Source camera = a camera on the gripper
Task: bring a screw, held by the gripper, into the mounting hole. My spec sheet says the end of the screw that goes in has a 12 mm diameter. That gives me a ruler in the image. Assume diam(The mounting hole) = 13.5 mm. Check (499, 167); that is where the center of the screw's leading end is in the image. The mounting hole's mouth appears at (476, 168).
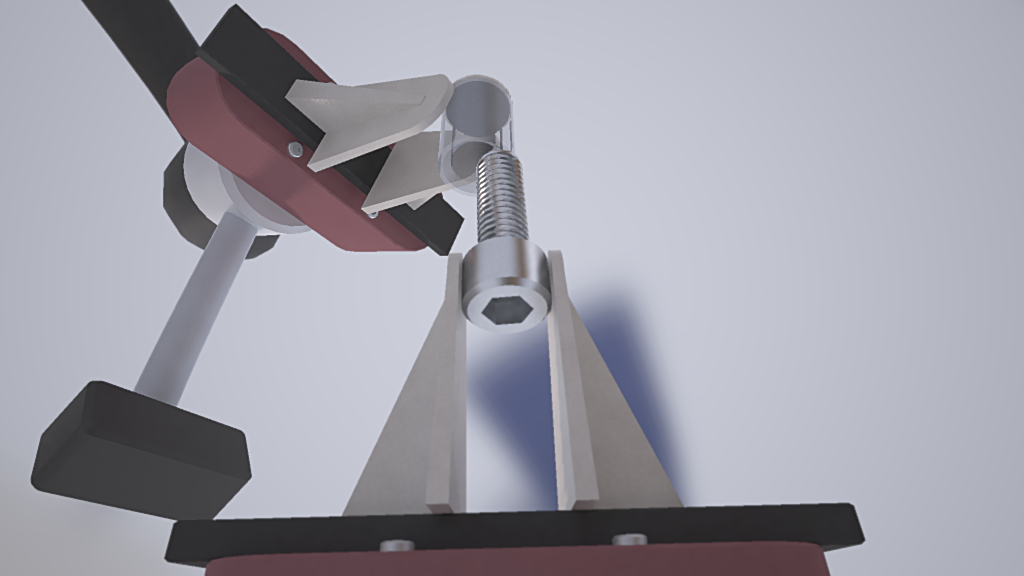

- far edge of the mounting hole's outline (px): (477, 187)
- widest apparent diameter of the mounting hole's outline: 53 px
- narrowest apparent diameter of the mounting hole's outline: 41 px
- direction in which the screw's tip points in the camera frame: [-0.04, -0.78, 0.63]
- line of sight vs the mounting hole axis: 40 deg
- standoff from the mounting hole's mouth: 0.4 mm
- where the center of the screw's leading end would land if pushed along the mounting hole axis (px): (499, 166)
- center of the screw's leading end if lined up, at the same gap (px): (476, 169)

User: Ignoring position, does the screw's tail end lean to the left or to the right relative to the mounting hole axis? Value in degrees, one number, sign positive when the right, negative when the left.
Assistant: 1

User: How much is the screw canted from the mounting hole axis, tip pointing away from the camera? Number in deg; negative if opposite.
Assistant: 2

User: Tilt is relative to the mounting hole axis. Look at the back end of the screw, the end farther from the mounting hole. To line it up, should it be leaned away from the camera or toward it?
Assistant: Away

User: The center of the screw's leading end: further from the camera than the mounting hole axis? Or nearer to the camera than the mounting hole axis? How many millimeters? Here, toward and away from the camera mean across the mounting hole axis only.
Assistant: 0.6 mm nearer
